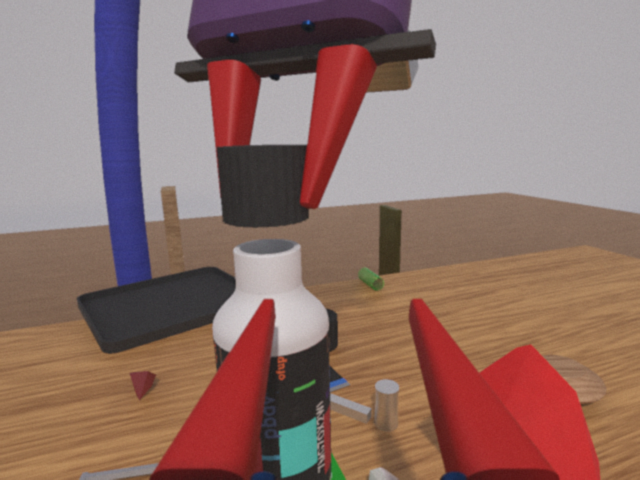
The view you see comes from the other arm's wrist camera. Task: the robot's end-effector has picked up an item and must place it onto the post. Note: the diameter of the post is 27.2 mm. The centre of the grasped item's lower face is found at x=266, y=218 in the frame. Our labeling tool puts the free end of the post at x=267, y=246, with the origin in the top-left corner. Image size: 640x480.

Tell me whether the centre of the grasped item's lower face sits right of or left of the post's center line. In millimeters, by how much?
Right, 0.3 mm

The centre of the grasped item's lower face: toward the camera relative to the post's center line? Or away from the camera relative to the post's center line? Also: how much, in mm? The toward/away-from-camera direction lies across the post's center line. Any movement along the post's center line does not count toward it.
Away, 0.4 mm

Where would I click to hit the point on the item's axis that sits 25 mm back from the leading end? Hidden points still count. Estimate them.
x=262, y=154

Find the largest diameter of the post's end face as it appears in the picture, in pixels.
64 px

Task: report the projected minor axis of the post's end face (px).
17 px

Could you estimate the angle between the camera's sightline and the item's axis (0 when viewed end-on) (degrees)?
79°

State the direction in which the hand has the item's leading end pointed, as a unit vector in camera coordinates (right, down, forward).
[0.02, 0.97, 0.26]

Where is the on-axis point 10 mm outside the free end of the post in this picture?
x=265, y=222

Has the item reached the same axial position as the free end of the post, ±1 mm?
No

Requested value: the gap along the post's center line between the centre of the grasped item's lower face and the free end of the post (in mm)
11.7 mm

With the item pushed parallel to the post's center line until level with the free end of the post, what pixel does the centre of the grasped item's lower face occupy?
x=268, y=246

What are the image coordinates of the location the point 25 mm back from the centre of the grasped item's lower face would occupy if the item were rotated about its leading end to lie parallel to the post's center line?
x=262, y=154
